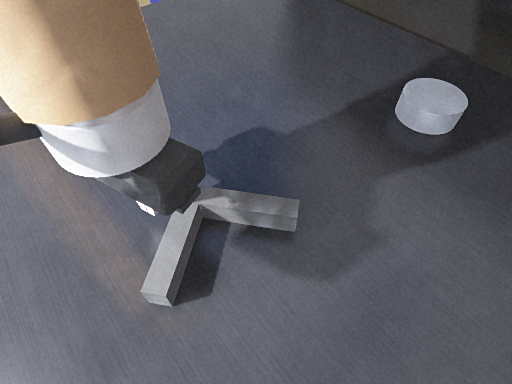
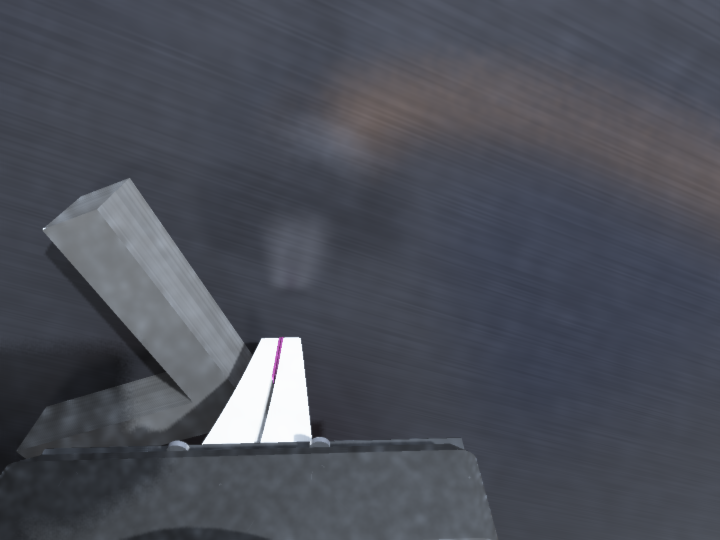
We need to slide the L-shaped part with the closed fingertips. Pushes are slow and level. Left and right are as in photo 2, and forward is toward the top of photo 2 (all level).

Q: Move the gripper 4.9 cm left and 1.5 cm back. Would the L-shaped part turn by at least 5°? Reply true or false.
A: false
